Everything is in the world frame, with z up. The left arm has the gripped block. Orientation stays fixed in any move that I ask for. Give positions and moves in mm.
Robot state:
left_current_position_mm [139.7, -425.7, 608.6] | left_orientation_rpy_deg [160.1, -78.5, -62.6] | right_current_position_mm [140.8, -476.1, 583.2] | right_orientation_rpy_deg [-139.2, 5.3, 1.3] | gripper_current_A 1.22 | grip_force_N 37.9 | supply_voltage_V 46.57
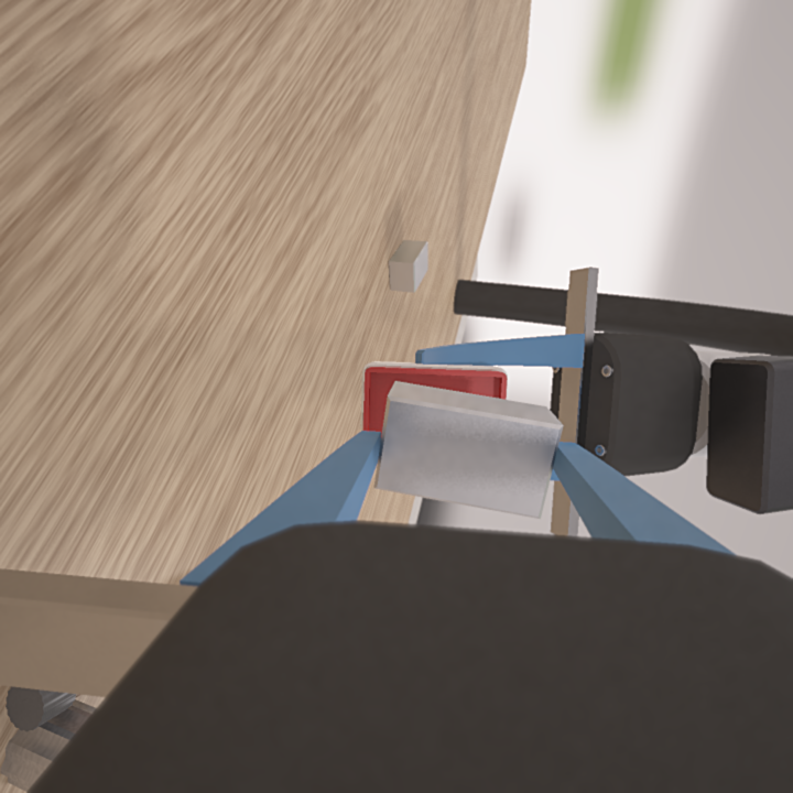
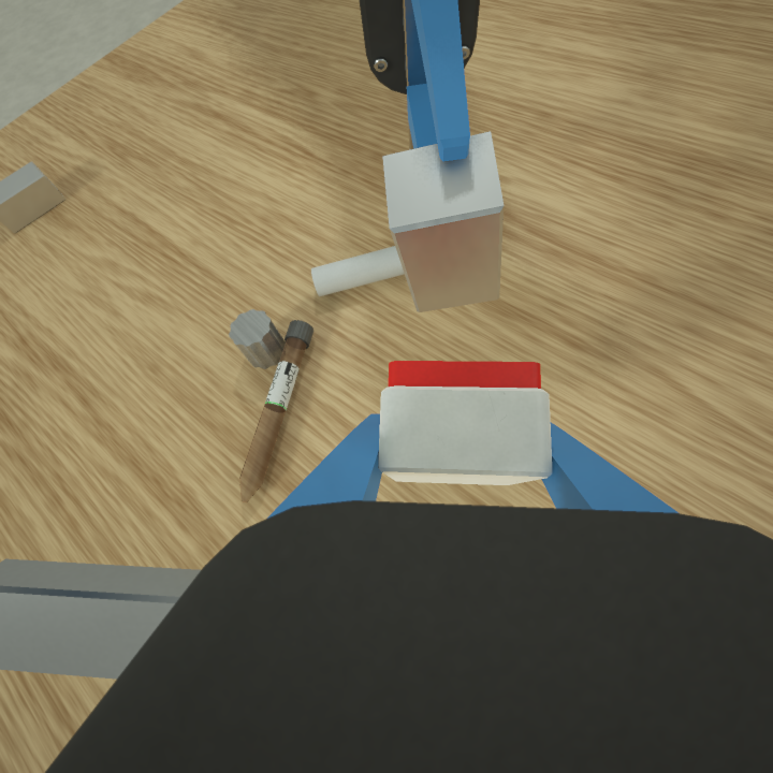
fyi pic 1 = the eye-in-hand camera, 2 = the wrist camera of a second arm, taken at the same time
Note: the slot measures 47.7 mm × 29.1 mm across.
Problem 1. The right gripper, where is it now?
[140.8, -476.1, 583.2]
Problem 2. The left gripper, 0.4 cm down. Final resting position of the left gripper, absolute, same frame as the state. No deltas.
[139.7, -425.7, 604.6]
